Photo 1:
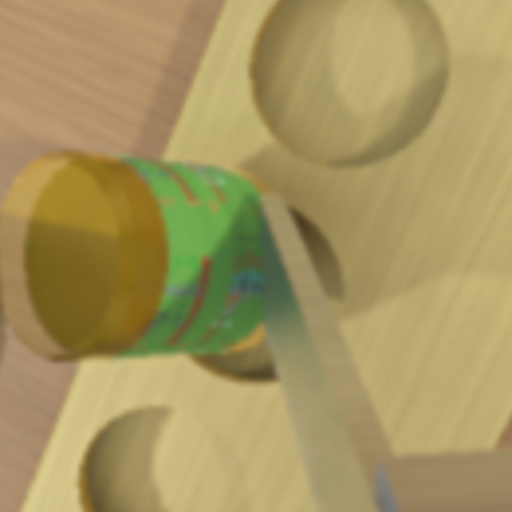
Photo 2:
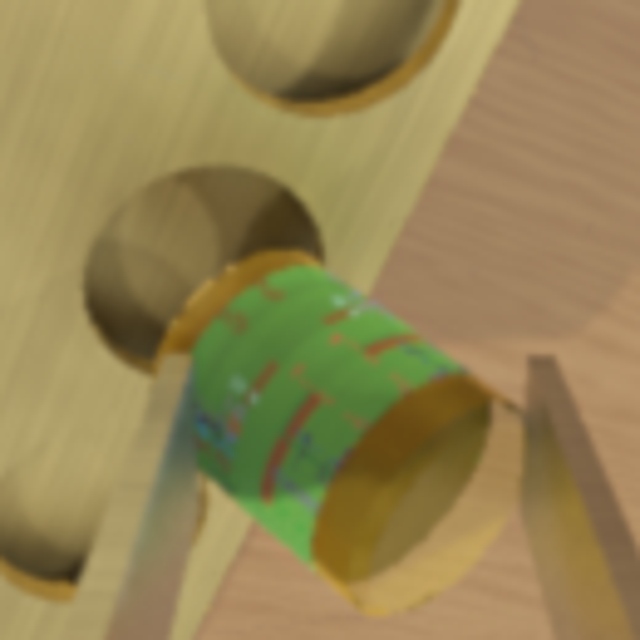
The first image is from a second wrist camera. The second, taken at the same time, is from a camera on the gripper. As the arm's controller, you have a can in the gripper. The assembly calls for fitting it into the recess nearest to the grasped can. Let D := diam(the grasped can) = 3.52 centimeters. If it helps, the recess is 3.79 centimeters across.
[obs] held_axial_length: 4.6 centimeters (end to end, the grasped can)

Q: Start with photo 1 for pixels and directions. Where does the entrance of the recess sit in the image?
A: [249, 291]
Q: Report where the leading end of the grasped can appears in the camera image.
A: [228, 260]
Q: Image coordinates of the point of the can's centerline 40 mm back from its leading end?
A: [77, 257]
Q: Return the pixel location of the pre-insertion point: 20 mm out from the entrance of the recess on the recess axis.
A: [224, 305]
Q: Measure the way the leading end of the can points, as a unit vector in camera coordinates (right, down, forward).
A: [0.70, 0.00, 0.71]
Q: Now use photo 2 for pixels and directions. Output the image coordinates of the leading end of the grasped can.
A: [235, 347]
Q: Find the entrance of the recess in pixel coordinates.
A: [206, 278]
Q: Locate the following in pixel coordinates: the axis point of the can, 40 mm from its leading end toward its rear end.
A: [422, 494]
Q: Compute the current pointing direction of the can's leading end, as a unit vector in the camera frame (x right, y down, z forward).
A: [-0.68, -0.54, 0.50]
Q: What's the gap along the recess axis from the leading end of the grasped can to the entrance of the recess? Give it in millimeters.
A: 8.8 mm
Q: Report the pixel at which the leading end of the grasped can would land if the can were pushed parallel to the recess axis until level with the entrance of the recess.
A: [220, 317]
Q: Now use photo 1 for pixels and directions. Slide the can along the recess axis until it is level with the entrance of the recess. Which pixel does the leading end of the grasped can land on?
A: [238, 255]
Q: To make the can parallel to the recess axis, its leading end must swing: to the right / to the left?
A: left
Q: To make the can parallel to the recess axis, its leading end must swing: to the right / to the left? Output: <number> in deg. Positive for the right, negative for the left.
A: -25.0
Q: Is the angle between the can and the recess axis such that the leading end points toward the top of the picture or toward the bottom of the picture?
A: down
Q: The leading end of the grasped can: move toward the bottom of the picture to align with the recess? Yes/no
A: yes
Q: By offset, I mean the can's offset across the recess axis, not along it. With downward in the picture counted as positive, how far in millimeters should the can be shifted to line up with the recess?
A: +7.2 mm
